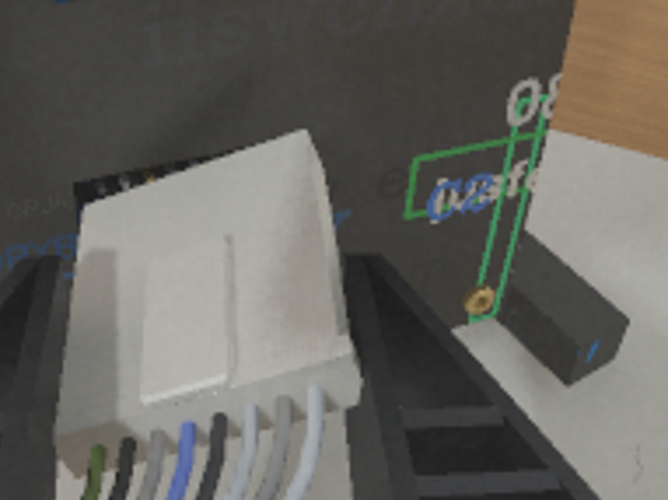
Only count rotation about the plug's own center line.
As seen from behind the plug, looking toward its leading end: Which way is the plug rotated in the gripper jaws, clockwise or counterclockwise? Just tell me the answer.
counterclockwise
